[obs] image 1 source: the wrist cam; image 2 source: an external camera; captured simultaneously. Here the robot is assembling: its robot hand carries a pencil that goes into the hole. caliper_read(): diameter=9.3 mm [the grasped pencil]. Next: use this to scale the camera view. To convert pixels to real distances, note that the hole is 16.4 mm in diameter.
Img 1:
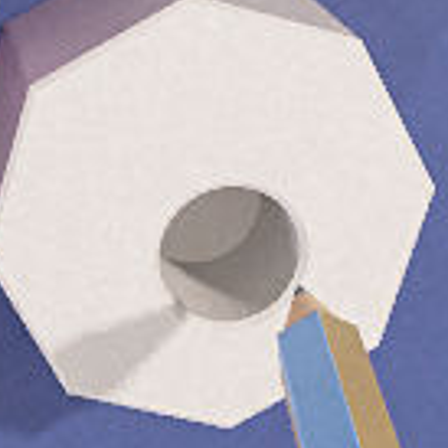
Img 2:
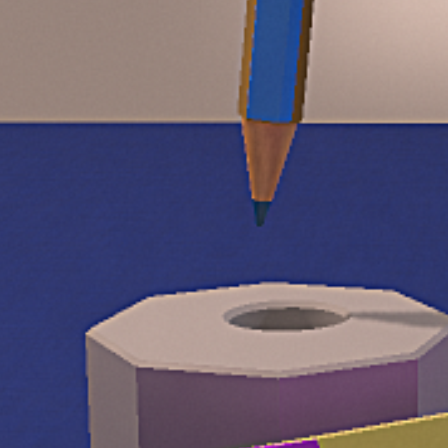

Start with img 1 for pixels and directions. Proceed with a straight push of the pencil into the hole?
No. Tilt the pencil's rear end 7° right and 3° up in the image, pivoting on its leading end. Move the pencil 5.1 mm left. Then slide it straight in.
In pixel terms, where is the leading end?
(300, 289)
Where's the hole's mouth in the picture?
(230, 257)
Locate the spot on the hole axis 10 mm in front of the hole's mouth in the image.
(249, 288)
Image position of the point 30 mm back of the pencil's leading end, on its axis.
(338, 416)
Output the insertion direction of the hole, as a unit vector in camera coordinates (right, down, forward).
[-0.13, -0.34, 0.93]
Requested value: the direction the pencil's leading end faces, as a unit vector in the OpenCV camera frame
[-0.01, -0.39, 0.92]
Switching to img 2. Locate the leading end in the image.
(259, 225)
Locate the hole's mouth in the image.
(287, 315)
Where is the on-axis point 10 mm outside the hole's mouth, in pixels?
(285, 245)
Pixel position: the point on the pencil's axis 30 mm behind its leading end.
(279, 14)
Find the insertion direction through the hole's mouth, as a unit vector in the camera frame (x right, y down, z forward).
[0.01, 0.97, 0.25]
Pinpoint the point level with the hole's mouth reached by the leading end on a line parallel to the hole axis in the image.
(261, 309)
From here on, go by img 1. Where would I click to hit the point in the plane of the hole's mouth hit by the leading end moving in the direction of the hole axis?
(274, 252)
